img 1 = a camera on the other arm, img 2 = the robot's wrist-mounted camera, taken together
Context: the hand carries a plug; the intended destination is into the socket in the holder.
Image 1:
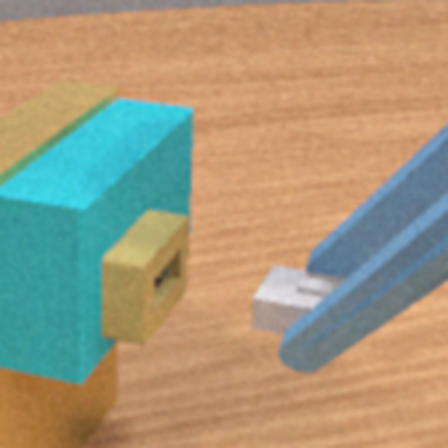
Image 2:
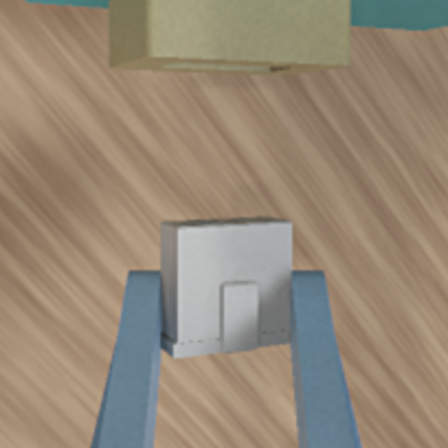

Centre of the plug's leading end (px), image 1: (262, 296)
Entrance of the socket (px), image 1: (167, 278)
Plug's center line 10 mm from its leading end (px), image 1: (305, 303)
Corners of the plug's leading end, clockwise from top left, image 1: (273, 265), (271, 294), (250, 328), (252, 297)
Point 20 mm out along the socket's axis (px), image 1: (250, 293)
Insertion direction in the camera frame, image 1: [-0.93, -0.17, 0.33]
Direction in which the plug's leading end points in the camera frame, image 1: [-0.93, -0.18, 0.33]
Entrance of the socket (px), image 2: (227, 67)
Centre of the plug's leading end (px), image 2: (226, 221)
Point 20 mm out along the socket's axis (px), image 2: (226, 203)
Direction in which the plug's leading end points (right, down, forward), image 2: [0.00, -1.00, -0.04]
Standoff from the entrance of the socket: 22.6 mm
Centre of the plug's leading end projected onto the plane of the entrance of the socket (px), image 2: (226, 67)
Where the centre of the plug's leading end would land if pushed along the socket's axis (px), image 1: (167, 279)
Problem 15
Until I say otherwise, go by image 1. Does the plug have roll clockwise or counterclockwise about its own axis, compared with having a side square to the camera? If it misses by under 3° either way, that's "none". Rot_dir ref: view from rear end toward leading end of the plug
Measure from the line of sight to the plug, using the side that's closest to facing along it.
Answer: Counterclockwise
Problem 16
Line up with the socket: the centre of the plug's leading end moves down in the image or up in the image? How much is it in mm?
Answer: 0.0 mm
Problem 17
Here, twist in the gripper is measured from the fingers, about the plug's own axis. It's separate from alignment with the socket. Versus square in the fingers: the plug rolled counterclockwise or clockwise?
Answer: Clockwise
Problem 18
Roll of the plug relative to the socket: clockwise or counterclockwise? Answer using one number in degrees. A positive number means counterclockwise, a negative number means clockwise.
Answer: 0
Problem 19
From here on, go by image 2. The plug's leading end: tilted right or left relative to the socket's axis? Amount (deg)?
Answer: 0°
